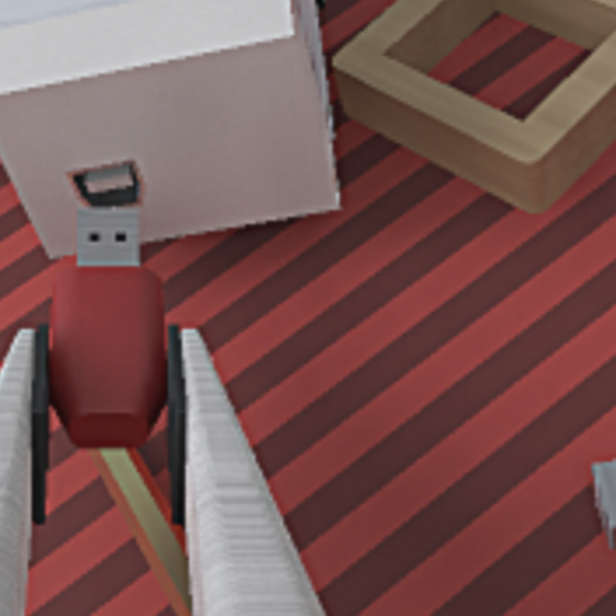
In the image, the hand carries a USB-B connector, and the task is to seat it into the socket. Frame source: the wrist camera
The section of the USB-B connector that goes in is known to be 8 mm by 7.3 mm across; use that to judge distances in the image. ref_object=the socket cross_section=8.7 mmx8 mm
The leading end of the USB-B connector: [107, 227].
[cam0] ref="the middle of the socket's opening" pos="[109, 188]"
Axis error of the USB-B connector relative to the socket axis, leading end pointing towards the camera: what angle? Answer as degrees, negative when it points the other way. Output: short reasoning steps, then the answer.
If it were straight, the USB-B connector would be seen about 49° from end-on
It's seen about 43° from end-on
Its tail end leans 49 - 43 = 6° nearer to the camera, so its leading end points further from the camera
Answer: -6
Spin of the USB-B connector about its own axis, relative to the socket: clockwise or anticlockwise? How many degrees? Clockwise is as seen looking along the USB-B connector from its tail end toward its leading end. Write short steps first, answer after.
Across its leading end, its midline runs from [78, 227] to [136, 227]
Matched to the socket, that would run from [79, 233] to [135, 221]
So it's rolled about 16° clockwise
Answer: Clockwise, 16°
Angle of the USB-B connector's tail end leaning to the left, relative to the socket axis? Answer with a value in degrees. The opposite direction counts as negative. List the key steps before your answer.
Leading end at [107, 227]
30 mm back along its center line: [108, 402]
If it were straight, that would be at [101, 418]
The difference has a component of 6.4 px to the right
At about 8.42 px/mm, that's 6.4 / 8.42 = 0.8 mm
Its tail end leans asin(0.8 / 30) = 2° that way, so its leading end points to the left
Answer: -2
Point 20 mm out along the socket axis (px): [105, 302]
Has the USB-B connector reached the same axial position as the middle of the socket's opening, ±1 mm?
No
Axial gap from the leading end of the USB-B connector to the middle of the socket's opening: 7.3 mm
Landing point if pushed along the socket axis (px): [108, 188]
